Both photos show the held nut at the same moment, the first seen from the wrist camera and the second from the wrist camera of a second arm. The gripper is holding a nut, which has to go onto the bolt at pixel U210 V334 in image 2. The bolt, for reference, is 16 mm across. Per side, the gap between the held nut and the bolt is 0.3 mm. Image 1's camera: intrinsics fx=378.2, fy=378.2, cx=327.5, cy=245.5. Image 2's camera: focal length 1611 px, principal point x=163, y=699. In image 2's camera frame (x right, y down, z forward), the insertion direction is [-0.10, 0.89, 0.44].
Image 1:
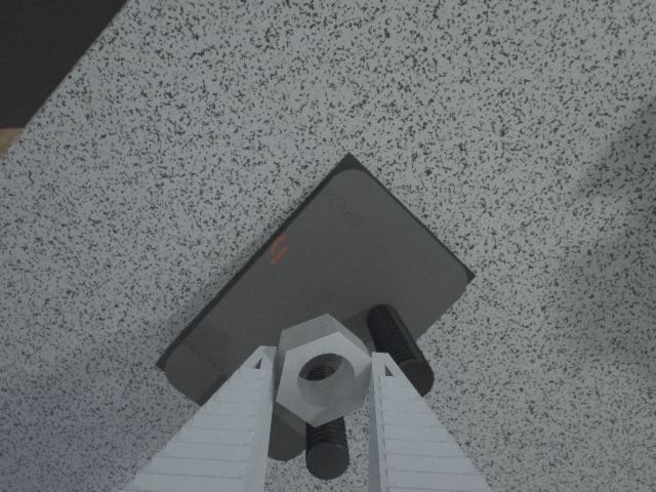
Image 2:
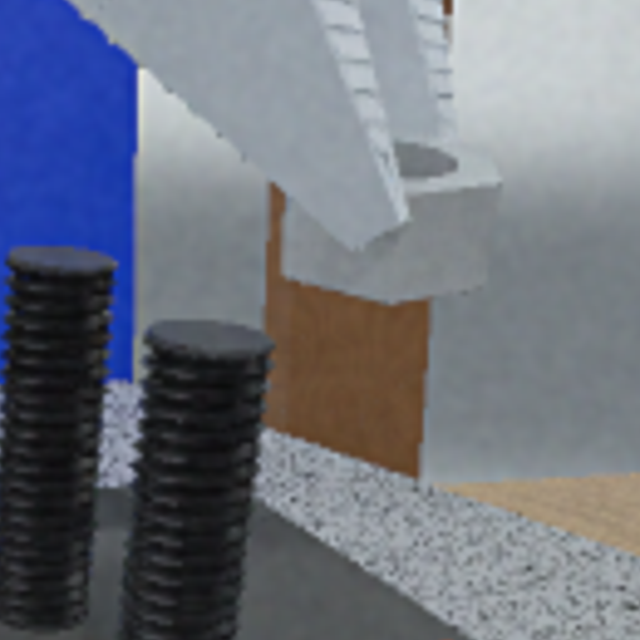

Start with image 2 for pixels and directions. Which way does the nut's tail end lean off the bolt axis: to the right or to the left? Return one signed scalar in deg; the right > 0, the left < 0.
-2

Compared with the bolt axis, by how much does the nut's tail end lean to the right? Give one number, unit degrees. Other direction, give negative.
-2

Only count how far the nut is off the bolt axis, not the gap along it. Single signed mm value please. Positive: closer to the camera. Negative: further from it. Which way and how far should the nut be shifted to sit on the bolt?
28.4

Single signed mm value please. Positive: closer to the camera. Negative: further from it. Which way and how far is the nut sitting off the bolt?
-28.4

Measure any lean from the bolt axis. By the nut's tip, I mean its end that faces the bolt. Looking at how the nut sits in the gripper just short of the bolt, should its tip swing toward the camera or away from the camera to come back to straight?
Its tip should swing 9° toward the camera.

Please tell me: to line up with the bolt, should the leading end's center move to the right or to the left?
Left

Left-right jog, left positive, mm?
19.7 mm
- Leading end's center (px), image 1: x=317, y=356
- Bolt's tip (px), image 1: x=412, y=381
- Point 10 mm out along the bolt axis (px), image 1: x=420, y=399
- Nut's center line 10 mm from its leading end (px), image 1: x=323, y=373
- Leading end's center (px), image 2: x=380, y=263
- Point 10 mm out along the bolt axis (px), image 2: x=220, y=247
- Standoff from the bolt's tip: 5.1 mm
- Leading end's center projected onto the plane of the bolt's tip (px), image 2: x=374, y=303
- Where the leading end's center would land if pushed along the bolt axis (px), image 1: x=317, y=349

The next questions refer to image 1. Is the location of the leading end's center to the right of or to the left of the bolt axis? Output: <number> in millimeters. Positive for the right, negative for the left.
-27.5
